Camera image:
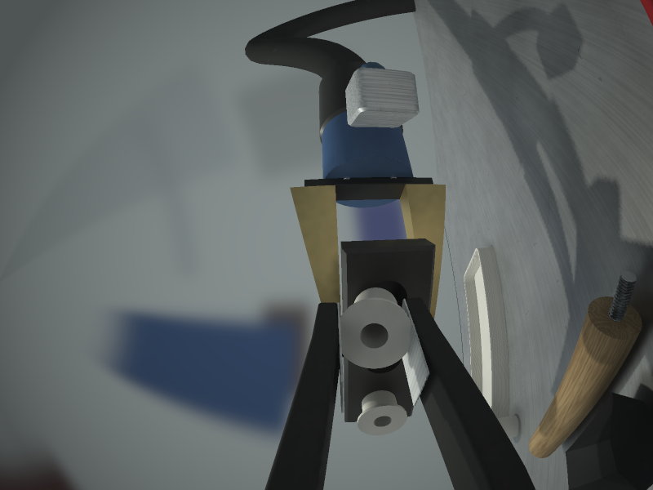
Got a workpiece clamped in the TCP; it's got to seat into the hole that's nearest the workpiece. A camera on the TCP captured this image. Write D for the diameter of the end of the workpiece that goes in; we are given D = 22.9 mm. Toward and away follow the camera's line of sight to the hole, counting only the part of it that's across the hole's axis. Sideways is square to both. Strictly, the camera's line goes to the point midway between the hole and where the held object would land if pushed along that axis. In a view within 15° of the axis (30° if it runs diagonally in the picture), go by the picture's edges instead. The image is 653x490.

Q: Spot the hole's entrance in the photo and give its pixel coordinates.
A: x=386, y=300

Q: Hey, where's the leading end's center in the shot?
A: x=375, y=309

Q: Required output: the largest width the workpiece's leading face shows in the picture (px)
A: 45 px

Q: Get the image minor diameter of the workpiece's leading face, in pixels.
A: 42 px

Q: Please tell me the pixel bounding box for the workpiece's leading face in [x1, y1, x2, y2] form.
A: [353, 287, 397, 329]

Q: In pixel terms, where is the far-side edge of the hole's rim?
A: x=392, y=318

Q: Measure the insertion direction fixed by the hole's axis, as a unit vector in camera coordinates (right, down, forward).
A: [0.01, -0.23, 0.97]

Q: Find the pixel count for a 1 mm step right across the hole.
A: 1.9

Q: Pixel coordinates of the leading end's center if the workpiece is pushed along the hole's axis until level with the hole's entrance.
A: x=374, y=305

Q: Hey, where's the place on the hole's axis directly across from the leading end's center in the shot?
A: x=388, y=304

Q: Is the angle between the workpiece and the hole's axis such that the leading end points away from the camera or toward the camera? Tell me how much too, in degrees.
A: Away, 11°

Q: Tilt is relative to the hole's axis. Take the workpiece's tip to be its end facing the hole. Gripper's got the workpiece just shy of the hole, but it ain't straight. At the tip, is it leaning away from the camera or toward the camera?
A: Away

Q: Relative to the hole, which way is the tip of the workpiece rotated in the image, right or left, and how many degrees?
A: Right, 6 degrees

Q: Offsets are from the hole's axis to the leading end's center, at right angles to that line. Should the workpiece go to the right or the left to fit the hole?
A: It should go to the right.
